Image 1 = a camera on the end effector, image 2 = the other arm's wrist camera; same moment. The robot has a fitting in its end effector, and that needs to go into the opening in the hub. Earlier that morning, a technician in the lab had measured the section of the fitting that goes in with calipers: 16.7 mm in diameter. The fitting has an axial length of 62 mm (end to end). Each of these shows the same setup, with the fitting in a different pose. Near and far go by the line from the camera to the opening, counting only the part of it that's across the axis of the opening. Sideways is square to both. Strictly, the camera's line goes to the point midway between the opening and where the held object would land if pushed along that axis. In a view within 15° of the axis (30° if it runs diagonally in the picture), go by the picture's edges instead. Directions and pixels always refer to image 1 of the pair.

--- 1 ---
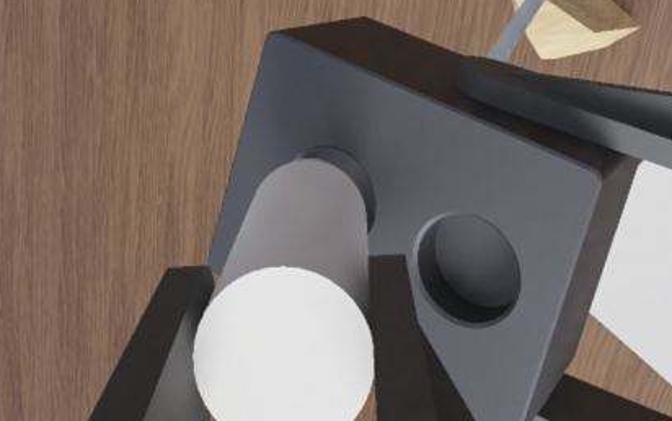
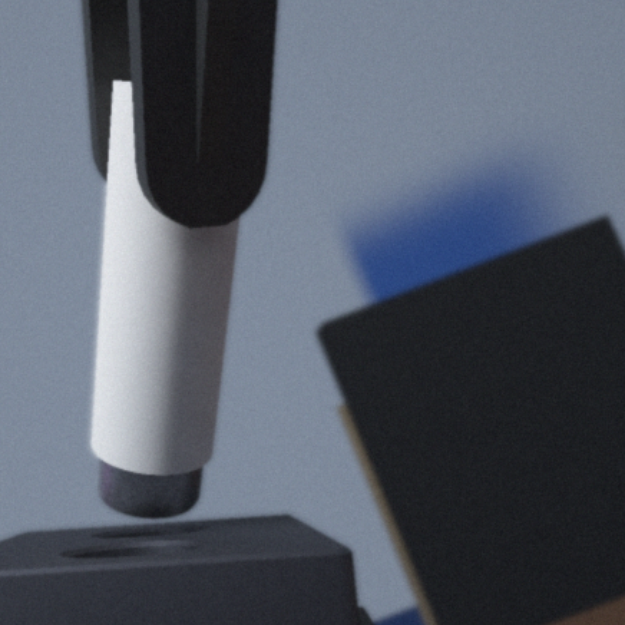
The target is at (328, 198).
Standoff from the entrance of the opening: 5.9 mm

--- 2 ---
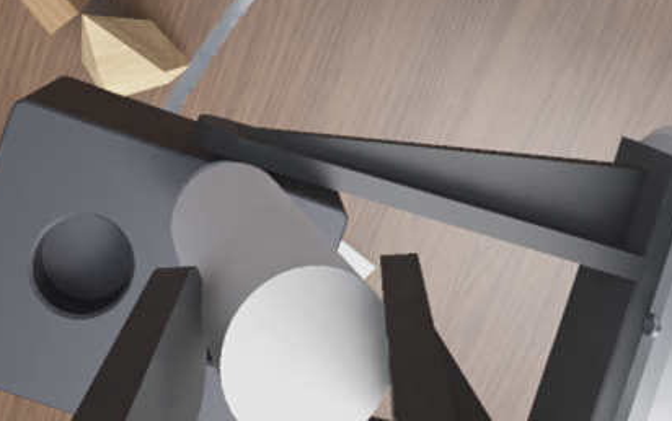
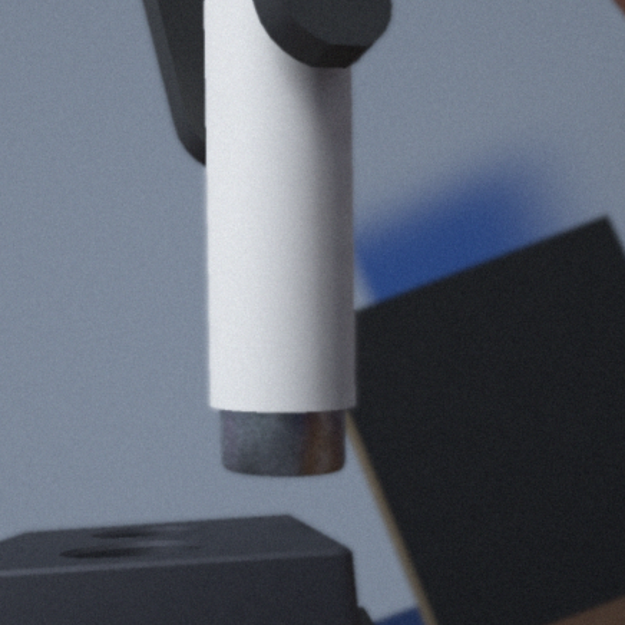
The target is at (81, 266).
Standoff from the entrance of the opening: 8.8 mm
